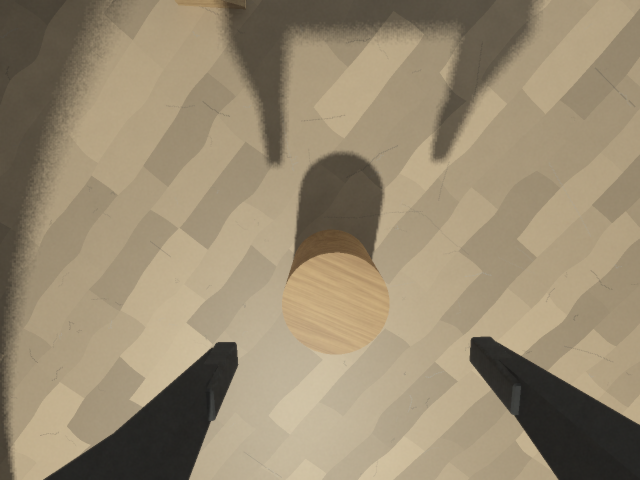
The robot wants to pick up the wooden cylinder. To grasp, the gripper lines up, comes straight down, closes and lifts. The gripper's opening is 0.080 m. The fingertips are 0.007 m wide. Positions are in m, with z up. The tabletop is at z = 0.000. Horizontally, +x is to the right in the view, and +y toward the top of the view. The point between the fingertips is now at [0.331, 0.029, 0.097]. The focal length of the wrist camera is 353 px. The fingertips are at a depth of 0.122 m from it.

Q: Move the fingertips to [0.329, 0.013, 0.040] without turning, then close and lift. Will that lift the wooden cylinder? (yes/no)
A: no

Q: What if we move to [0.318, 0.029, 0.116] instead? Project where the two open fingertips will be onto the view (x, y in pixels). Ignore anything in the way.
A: [175, 387] and [450, 382]

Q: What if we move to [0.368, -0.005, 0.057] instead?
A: [338, 377] and [506, 374]

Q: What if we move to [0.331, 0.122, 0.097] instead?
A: [224, 65] and [494, 58]

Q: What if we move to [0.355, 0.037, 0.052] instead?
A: [308, 288] and [481, 285]
